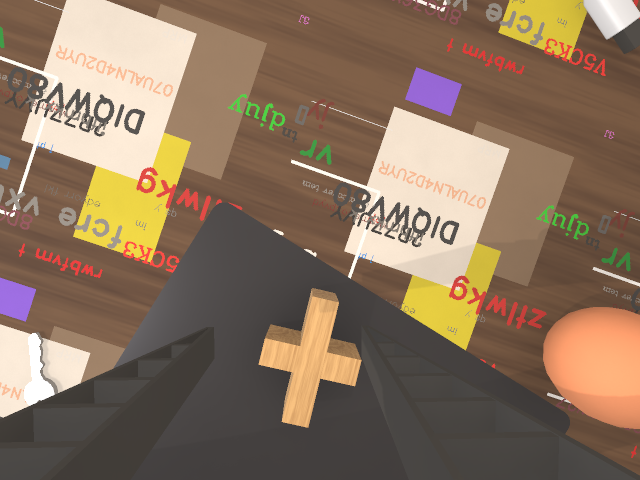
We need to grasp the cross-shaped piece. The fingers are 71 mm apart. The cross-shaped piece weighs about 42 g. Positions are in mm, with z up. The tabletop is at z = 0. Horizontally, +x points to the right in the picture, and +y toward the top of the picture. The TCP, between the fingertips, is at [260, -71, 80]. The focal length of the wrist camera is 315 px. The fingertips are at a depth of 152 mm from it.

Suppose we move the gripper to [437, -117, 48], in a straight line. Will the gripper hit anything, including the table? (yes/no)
yes
